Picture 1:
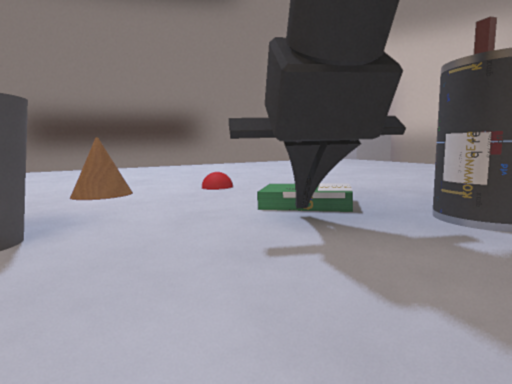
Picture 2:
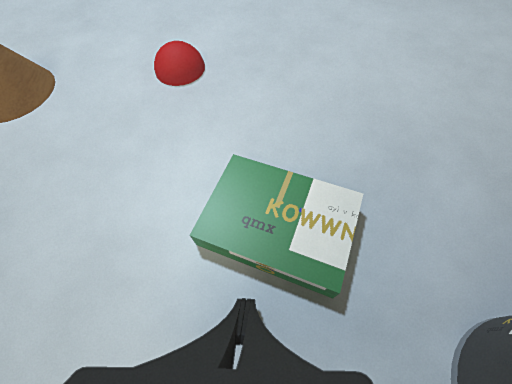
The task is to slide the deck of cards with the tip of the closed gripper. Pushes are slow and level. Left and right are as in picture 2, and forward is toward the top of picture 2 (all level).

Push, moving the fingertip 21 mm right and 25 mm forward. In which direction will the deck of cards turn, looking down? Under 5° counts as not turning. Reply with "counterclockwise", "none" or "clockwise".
counterclockwise

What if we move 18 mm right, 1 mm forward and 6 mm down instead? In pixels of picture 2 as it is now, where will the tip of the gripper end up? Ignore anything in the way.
(281, 301)
